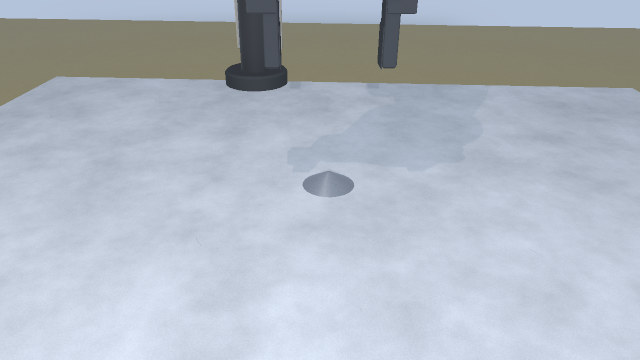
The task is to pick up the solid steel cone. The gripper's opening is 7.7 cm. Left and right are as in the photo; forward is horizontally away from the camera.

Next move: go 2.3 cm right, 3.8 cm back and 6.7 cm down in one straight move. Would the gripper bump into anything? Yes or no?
No
